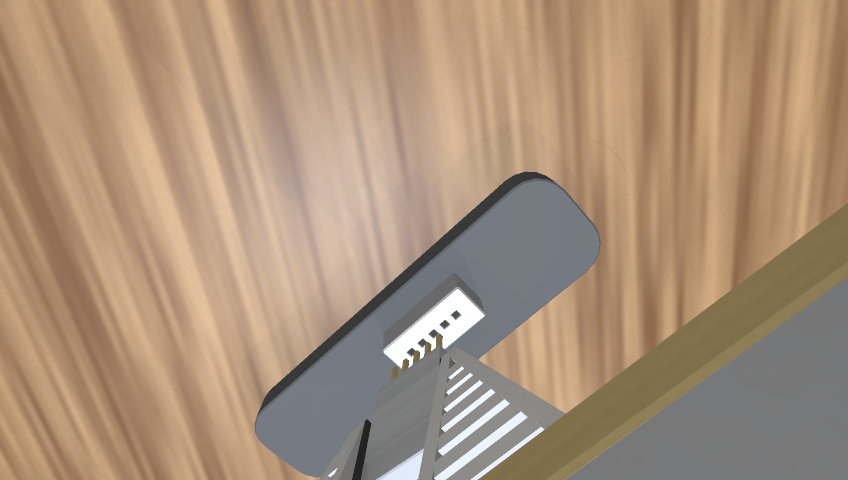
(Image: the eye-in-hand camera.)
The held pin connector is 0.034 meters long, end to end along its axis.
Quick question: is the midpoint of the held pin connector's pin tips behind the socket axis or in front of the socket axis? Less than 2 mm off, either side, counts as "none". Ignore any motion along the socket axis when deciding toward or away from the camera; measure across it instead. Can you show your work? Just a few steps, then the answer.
Tip at [417, 352], socket at [433, 334]
Gap along the axis ≈ 1.9 mm
Pushed straight in, it lands at [416, 348]
Its miss has a component of 12.4 px away from the viewer
Scale that way ≈ 3.76 px/mm
Offset = 12.4 / 3.76 = 3.3 mm
=> Behind
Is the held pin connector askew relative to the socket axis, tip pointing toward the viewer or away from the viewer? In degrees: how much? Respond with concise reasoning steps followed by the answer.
Tip at [417, 352]
30 mm back along its center line: [407, 457]
If it were straight, that would be at [422, 446]
The difference has a component of 11.2 px away from the viewer
At about 4.65 px/mm, that's 11.2 / 4.65 = 2.4 mm
Its rear end leans asin(2.4 / 30) = 5° that way, so its tip points toward the viewer
=> Toward, 5°
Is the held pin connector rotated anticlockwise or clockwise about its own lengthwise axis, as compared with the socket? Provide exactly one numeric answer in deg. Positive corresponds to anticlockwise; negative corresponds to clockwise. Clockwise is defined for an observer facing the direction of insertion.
0
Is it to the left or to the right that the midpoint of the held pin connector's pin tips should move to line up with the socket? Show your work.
Tip at [417, 352], socket at [433, 334]
Gap along the axis ≈ 1.9 mm
Pushed straight in, it lands at [416, 348]
Its miss has a component of 18.1 px to the left
Scale that way ≈ 4.28 px/mm
Offset = 18.1 / 4.28 = 4.2 mm
=> Right
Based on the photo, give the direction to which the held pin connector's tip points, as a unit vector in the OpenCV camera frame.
[0.04, -0.40, 0.92]
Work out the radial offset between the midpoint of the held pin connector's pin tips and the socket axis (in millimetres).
5.4 mm
